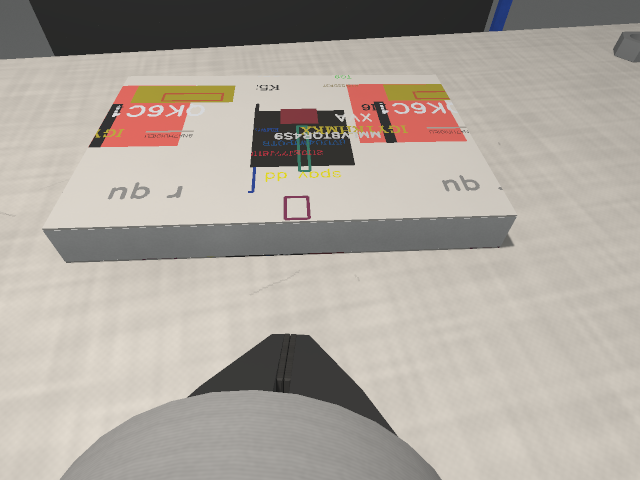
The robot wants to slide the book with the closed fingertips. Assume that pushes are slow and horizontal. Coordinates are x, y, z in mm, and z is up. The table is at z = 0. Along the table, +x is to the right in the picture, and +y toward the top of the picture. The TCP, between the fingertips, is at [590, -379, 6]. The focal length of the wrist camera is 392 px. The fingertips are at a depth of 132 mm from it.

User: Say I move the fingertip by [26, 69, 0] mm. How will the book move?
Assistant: It slides, and turns counterclockwise by about 10° (seen from above).

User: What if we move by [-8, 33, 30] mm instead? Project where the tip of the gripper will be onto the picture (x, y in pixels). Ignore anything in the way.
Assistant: [269, 216]

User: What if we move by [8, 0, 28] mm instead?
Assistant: [315, 302]
